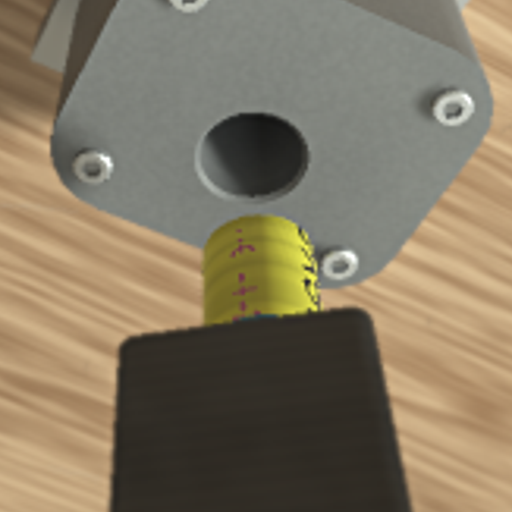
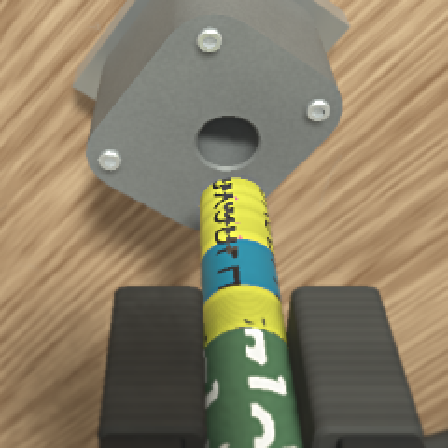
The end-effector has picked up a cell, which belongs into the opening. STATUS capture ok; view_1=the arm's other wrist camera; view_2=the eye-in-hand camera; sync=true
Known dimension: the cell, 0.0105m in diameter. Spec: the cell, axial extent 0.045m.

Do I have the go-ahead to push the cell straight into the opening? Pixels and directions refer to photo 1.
Yes. It's lined up and straight, so guide it straight in.
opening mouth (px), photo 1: (251, 158)
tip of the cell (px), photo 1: (258, 256)
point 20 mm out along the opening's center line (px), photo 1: (259, 289)
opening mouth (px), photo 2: (227, 143)
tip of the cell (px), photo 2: (232, 202)
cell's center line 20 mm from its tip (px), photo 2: (241, 303)
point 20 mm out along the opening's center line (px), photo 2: (234, 222)
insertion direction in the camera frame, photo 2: [0.00, -0.53, 0.85]
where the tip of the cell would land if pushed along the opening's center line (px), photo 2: (227, 143)
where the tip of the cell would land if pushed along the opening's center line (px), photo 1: (252, 158)
